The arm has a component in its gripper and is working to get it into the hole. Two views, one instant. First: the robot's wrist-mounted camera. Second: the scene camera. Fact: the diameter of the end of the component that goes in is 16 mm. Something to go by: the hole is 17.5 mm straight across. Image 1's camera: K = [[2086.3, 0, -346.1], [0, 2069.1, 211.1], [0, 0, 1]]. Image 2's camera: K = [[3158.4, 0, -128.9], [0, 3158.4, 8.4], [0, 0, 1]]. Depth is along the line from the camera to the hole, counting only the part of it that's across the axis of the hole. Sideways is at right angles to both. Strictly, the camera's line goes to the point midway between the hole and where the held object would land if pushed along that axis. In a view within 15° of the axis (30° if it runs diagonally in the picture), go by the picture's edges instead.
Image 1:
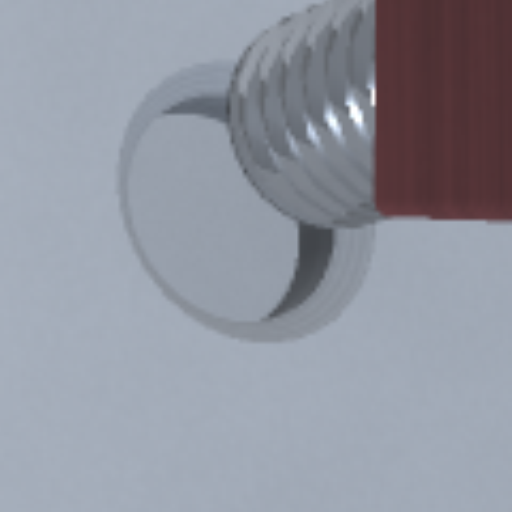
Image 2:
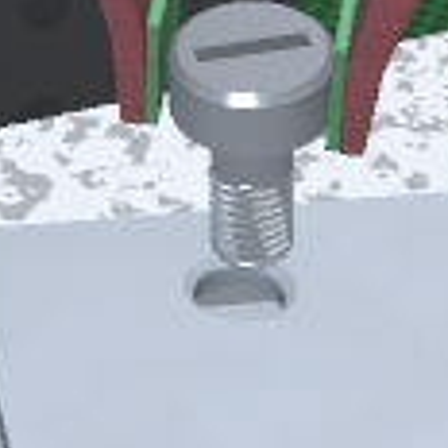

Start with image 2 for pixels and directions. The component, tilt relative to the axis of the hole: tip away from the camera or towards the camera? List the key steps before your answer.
If it were straight, the component would be seen about 53° from end-on
It's seen about 48° from end-on
Its back end leans 53 - 48 = 5° towards the camera, so its tip points away from the camera
=> away

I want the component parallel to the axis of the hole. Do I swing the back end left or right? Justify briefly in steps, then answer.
Tip at (251, 243)
30 mm back along its center line: (251, 121)
If it were straight, that would be at (261, 112)
The difference has a component of 8.8 px left
At about 5.48 px/mm, that's 8.8 / 5.48 = 1.6 mm
Its back end leans asin(1.6 / 30) = 3° that way, so its tip points right
=> right

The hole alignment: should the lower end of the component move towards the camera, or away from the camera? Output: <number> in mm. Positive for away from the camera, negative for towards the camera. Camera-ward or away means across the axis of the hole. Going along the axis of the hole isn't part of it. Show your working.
Image 2: tip at (251, 243), hole at (239, 286)
Image 1: tip at (321, 122), hole at (248, 199)
Let g be the gap along the axis, d the offset away from image 2's camera, and s the offset to the right in image 2
s ≈ 1.6 mm
In image 2 it looks 8.4 mm out along the axis: 0.79 g + 0.61 d = 8.4
In image 1 it looks -2.8 mm across the axis (down is positive): -0.96 d + 0.26 s = -2.8
Solving: g = 8.0 mm, d = 3.4 mm
=> -3.4
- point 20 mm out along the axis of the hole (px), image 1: (422, 120)
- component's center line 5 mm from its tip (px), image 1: (363, 108)
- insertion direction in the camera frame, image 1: [-0.30, 0.25, 0.92]
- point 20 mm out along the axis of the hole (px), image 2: (245, 201)
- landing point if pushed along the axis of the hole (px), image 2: (249, 276)
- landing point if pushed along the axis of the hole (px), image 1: (256, 154)

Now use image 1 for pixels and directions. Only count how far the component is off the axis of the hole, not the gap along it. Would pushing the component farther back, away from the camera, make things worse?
Yes
